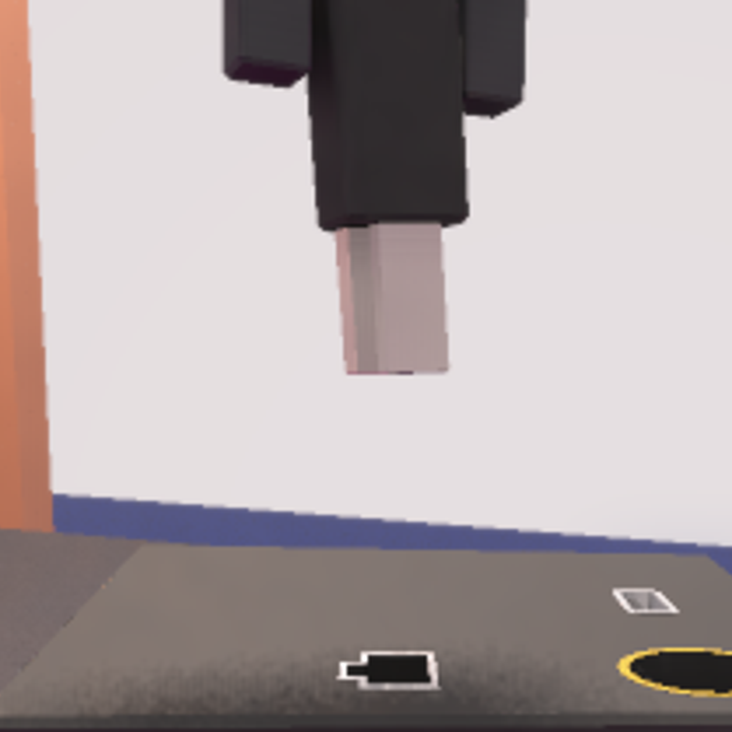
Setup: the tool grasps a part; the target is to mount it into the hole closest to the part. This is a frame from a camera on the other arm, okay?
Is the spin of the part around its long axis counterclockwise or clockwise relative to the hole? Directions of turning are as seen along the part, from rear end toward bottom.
counterclockwise

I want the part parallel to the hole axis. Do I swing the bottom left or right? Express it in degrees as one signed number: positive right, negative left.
-4.6

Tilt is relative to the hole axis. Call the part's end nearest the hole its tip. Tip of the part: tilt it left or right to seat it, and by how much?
Left by 4.6°

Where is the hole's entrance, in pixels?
(398, 670)

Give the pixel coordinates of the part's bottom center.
(402, 373)

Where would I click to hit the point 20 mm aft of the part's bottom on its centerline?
(389, 176)

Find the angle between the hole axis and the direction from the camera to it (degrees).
73.7

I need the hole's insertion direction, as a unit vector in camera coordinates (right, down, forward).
[-0.05, 0.97, 0.23]

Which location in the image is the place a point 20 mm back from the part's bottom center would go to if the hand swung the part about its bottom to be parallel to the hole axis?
(404, 176)

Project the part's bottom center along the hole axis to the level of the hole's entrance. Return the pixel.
(397, 670)
